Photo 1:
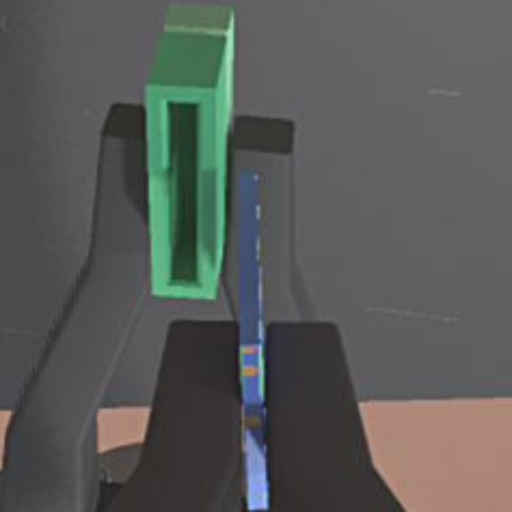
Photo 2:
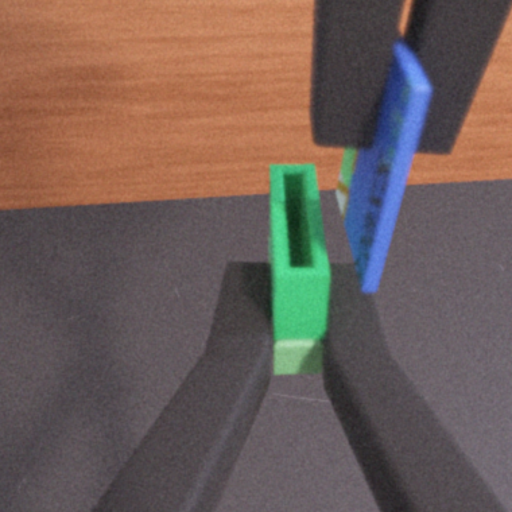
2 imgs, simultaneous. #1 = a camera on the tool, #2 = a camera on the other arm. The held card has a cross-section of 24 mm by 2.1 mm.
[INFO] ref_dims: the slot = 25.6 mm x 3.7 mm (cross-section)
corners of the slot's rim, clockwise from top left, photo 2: [282, 171], [303, 170], [313, 265], [289, 266]
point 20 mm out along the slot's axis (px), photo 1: [160, 299]
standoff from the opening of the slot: 0 mm

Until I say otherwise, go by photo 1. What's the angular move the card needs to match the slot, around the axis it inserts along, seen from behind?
4 degrees clockwise

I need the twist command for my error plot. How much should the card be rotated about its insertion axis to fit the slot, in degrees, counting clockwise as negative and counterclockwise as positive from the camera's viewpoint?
-4°
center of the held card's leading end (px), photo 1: [250, 253]
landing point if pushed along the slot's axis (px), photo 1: [251, 251]

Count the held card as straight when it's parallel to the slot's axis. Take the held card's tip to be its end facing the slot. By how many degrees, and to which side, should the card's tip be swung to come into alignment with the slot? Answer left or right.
5 degrees, right
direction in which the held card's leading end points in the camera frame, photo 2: [-0.09, 0.72, 0.69]

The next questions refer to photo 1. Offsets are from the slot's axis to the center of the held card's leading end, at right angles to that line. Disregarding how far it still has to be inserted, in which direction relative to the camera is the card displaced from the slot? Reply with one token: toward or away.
away

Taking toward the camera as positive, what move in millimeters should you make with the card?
6 mm

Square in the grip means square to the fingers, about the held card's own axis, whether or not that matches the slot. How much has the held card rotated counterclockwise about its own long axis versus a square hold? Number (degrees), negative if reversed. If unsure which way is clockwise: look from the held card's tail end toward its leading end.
+4
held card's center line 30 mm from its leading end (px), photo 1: [253, 420]
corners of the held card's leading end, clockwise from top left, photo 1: [238, 171], [256, 170], [261, 327], [246, 327]
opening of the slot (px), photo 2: [296, 214]
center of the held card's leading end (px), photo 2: [354, 239]
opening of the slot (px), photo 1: [182, 199]
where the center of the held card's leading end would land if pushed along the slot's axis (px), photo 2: [354, 241]
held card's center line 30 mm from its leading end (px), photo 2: [395, 56]
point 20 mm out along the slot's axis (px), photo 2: [301, 103]

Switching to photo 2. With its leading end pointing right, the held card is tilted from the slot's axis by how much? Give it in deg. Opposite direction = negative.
-5
